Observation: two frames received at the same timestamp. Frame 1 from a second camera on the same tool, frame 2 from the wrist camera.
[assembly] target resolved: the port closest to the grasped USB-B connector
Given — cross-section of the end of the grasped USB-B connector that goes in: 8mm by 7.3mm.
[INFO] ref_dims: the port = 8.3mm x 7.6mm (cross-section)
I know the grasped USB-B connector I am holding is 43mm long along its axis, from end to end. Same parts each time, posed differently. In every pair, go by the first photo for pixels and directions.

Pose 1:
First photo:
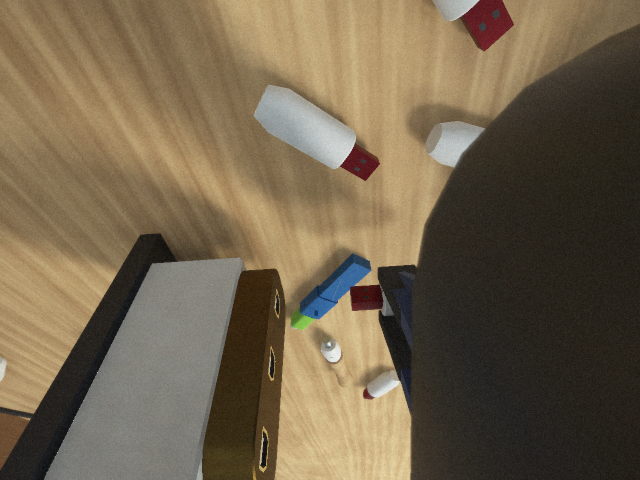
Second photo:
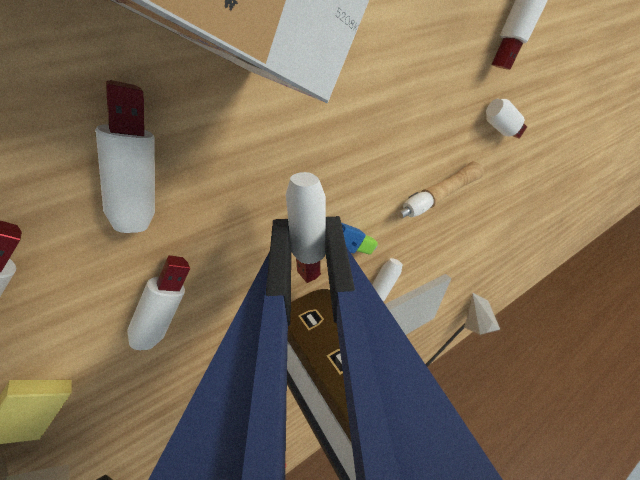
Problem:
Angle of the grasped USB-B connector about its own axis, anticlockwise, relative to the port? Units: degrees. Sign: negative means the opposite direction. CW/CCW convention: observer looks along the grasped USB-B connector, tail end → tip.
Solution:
0

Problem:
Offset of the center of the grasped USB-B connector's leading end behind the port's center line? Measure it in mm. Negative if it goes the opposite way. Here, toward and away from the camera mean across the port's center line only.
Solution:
0.0

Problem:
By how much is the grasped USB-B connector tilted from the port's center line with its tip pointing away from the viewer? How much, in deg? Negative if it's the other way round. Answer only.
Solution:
0

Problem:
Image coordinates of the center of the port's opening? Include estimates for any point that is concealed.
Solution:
(277, 304)

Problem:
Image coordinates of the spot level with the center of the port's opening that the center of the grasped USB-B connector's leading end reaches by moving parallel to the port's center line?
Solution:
(277, 304)

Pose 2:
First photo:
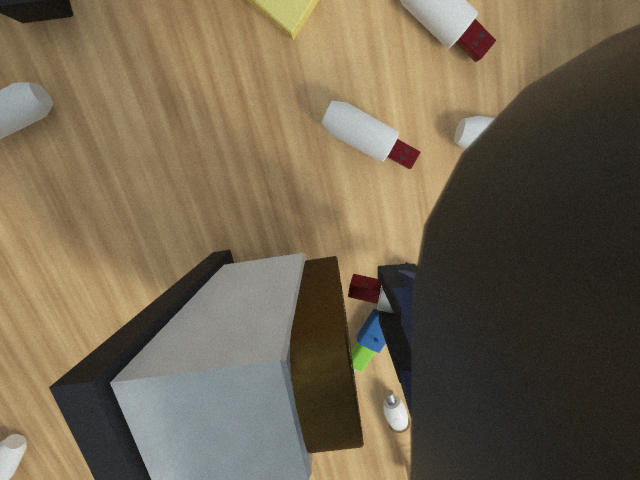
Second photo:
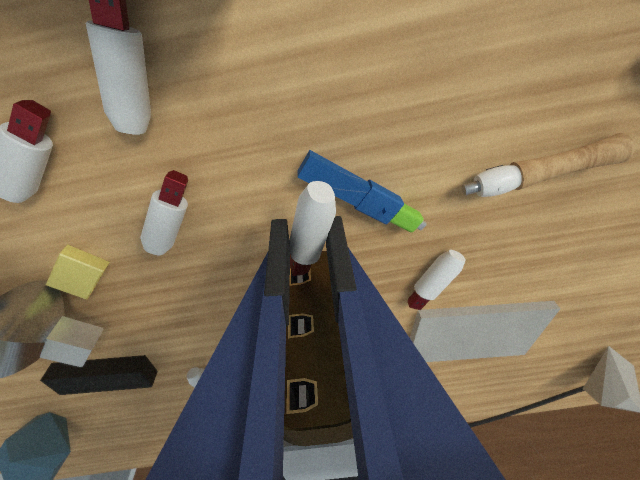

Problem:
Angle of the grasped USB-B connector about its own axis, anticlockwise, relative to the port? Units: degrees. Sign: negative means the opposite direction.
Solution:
12

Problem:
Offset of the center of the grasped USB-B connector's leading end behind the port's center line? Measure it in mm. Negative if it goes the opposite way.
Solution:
1.4

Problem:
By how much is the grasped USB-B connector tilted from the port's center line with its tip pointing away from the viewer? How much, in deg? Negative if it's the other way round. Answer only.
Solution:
5

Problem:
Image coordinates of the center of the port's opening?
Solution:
(341, 288)

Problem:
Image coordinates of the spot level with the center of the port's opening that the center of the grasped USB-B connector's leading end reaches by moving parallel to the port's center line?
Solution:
(341, 287)

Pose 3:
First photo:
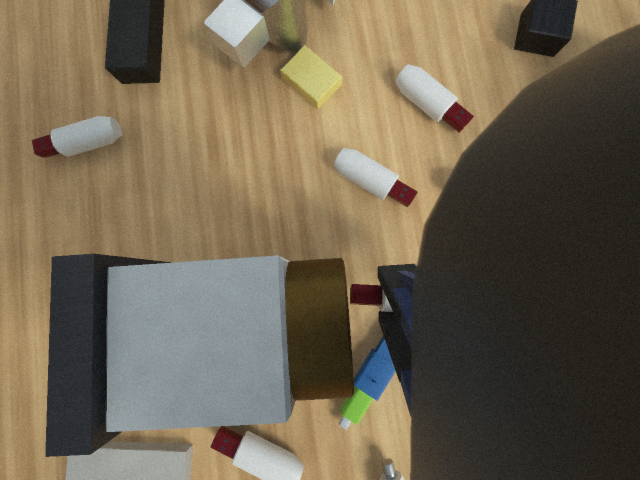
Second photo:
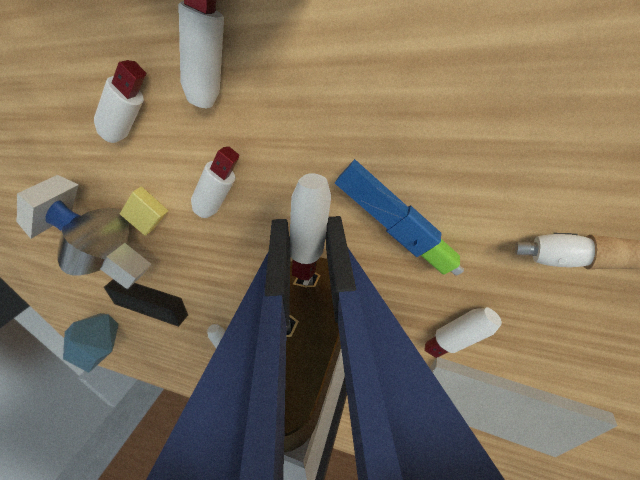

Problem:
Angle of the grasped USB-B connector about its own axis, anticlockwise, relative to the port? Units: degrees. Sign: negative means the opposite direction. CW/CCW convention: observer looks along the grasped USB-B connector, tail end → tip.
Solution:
-9

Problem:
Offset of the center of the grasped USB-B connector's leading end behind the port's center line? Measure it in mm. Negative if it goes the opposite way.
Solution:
-1.2

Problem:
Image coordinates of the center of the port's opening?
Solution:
(340, 296)

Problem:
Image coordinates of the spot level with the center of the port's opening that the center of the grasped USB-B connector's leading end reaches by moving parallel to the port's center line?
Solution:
(340, 295)

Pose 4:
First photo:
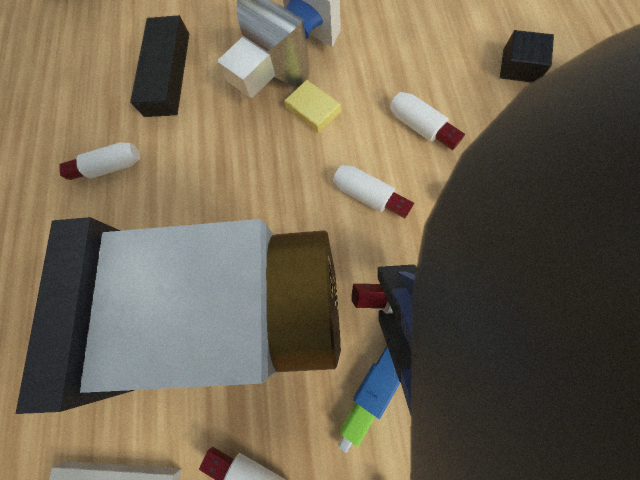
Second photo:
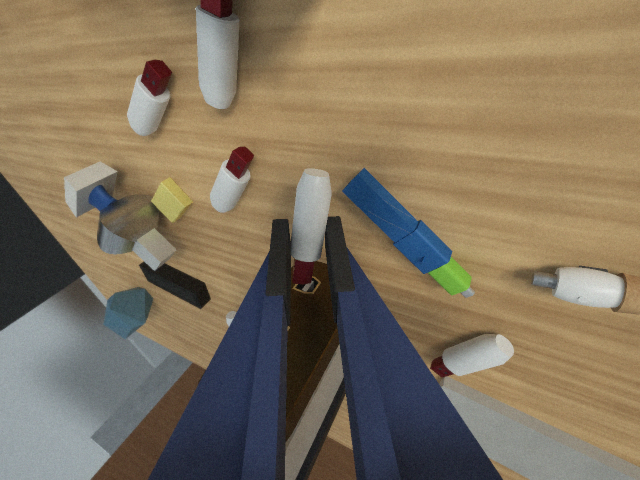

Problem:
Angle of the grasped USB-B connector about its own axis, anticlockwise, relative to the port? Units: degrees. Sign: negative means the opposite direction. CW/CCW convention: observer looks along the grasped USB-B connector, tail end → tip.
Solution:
32

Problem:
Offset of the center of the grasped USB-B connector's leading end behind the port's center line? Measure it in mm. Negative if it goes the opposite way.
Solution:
-3.7

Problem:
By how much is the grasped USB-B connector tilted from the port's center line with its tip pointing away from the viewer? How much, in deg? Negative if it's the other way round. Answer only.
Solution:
-16

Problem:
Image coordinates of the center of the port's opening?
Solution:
(336, 298)

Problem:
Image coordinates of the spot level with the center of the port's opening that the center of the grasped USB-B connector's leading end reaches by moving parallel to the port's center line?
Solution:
(336, 297)

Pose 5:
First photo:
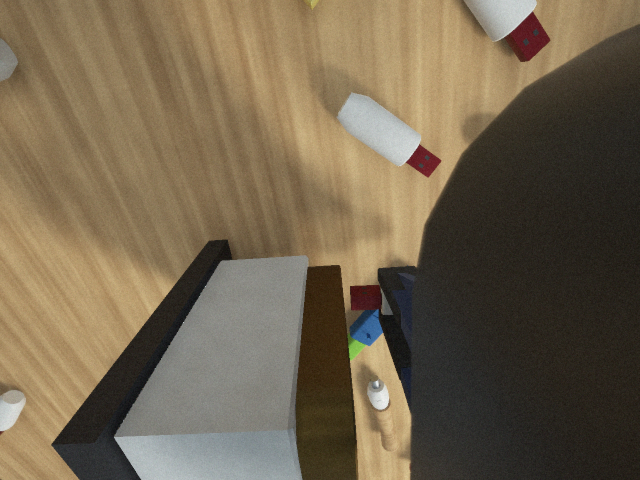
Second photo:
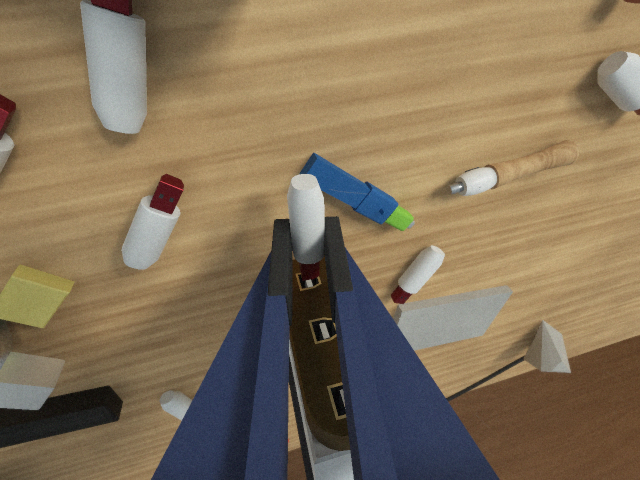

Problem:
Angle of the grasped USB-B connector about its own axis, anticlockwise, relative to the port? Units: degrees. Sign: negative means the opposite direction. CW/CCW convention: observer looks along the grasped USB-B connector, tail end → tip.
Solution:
-3

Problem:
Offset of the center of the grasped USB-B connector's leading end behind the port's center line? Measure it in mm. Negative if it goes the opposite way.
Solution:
1.3

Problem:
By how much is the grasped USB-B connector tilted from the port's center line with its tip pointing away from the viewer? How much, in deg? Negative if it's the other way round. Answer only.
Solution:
2

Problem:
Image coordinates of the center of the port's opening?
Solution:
(342, 299)

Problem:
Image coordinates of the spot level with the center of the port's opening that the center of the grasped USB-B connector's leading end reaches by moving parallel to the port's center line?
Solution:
(342, 299)

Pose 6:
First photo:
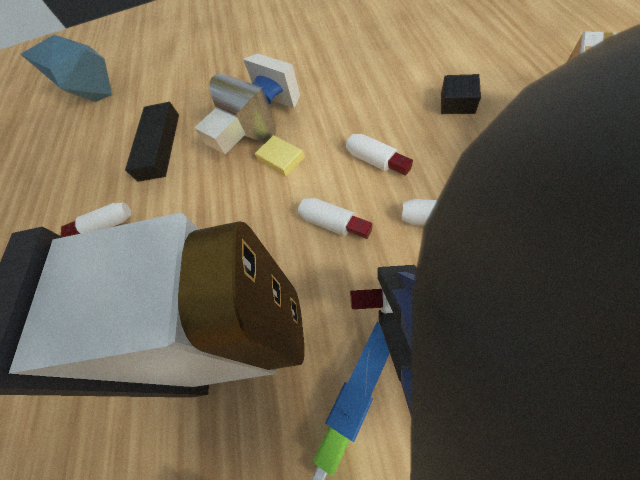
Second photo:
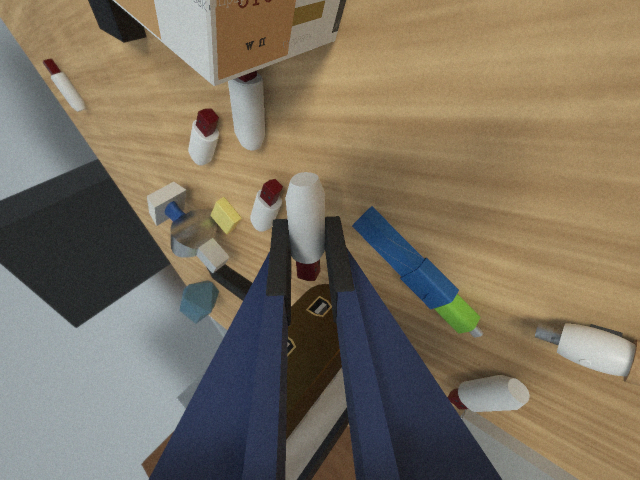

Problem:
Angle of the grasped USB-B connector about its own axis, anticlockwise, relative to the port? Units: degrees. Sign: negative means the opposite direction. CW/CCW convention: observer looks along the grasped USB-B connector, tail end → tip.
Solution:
18

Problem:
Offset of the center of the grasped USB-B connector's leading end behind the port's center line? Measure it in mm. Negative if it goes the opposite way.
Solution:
-1.3

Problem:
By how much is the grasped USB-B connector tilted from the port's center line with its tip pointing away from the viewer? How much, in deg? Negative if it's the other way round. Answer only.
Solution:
-4

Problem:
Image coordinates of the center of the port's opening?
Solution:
(294, 311)

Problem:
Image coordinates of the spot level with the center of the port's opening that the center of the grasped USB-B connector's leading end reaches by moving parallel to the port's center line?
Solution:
(293, 310)
